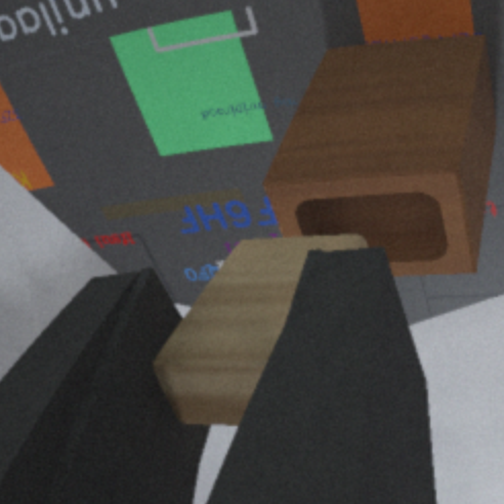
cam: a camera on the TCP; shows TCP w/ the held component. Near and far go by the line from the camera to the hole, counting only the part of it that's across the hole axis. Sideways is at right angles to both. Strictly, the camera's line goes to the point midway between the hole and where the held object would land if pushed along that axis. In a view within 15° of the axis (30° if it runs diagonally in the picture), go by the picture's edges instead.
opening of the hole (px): (371,230)
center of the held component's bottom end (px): (307,266)
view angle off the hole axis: 43.4°
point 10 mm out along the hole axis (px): (355,289)
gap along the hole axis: 13 mm
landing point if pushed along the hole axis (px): (334,188)
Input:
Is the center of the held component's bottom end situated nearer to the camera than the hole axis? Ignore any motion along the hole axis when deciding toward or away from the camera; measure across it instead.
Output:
yes
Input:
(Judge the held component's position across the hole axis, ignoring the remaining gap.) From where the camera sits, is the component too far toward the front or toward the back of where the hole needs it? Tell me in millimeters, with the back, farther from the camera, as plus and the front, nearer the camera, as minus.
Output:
-5 mm
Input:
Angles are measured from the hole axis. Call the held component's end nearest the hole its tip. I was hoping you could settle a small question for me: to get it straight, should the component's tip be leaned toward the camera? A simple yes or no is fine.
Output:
Yes
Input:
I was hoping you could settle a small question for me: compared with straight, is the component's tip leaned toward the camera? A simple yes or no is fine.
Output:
No
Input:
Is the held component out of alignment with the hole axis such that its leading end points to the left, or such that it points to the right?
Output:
right
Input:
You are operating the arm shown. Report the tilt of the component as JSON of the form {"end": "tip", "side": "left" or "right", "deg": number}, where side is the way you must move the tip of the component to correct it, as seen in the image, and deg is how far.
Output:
{"end": "tip", "side": "left", "deg": 9.0}
